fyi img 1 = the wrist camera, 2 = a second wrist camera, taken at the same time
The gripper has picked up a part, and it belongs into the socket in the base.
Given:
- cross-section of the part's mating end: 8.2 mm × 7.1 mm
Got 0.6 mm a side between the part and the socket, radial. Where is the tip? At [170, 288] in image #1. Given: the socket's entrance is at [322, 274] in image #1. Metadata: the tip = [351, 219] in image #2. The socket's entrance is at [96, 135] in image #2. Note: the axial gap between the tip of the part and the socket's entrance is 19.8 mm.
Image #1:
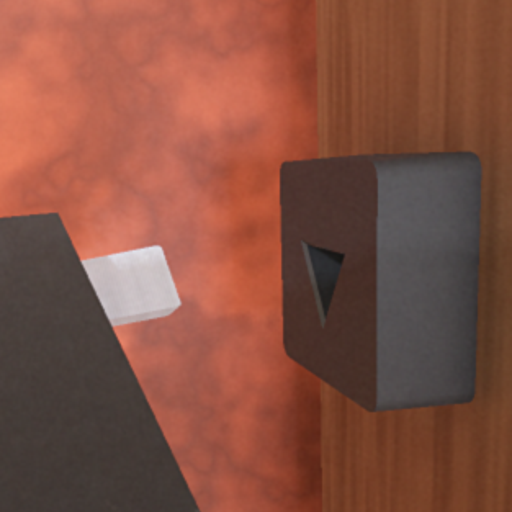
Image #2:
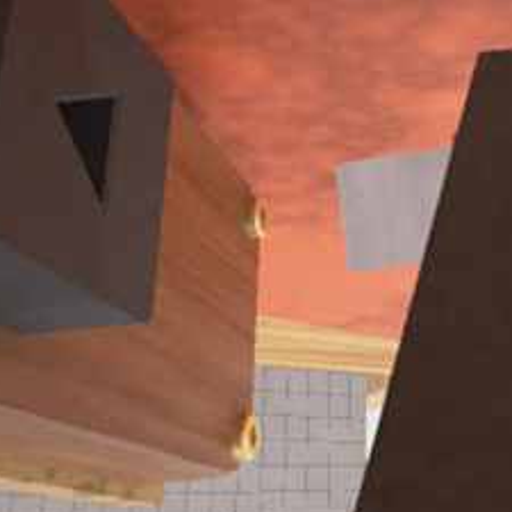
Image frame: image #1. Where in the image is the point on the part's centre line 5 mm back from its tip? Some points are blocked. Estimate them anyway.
[123, 297]
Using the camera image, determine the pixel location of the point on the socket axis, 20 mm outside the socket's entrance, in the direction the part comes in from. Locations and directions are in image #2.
[349, 113]
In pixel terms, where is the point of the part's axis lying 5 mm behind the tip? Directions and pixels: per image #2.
[414, 209]
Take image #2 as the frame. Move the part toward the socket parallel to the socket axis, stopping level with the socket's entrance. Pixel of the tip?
[93, 242]
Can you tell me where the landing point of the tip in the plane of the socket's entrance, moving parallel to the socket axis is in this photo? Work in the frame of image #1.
[357, 271]
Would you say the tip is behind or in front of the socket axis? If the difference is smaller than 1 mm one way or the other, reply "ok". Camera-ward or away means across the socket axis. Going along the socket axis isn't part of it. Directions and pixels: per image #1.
in front
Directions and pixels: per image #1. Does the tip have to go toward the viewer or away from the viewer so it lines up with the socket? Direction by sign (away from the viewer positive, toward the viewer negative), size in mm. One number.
8.5
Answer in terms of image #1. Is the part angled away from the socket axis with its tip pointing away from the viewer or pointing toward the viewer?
toward
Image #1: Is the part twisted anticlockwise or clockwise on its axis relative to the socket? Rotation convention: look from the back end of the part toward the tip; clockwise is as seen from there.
clockwise
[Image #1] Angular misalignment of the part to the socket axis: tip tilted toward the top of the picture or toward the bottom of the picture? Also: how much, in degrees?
6° up
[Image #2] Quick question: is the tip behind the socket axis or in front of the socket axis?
in front
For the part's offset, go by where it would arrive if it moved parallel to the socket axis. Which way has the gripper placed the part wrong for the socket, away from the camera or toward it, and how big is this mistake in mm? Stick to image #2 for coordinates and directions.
Toward the camera, 2.0 mm.
